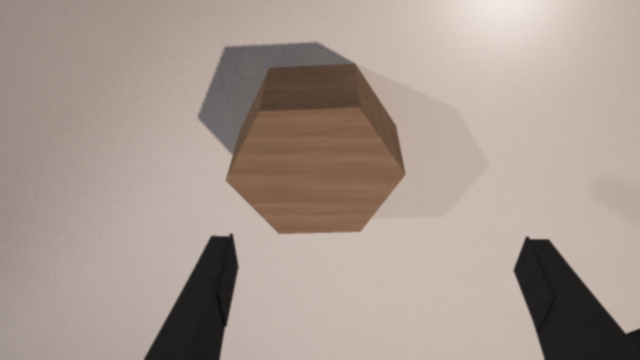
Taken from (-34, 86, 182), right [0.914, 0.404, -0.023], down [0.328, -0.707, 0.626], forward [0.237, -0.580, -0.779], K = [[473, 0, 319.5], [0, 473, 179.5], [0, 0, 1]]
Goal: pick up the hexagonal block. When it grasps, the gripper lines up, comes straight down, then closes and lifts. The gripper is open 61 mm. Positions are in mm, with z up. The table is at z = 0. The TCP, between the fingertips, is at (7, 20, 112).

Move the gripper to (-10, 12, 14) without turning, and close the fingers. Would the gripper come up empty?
Yes.

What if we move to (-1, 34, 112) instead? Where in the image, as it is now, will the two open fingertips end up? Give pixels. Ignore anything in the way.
(220, 197) and (532, 200)

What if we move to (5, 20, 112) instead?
(227, 247) and (511, 250)

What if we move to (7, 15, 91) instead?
(242, 203) and (481, 205)
